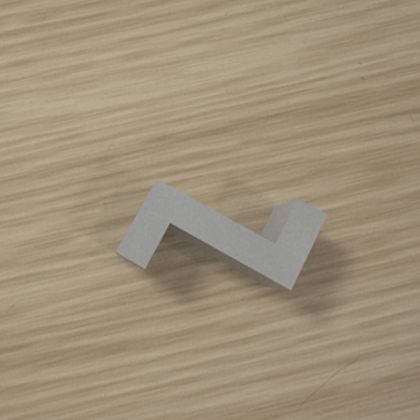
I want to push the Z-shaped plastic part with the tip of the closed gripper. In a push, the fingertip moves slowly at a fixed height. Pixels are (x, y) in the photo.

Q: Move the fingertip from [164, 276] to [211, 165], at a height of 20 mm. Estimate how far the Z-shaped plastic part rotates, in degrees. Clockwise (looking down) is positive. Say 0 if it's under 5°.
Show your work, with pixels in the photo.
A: In the photo, it goes mostly up.
The center of mass is at [215, 235].
The push's line passes left of the center of mass.
Pushing up, left of the center of mass, turns it clockwise.
Answer: 43
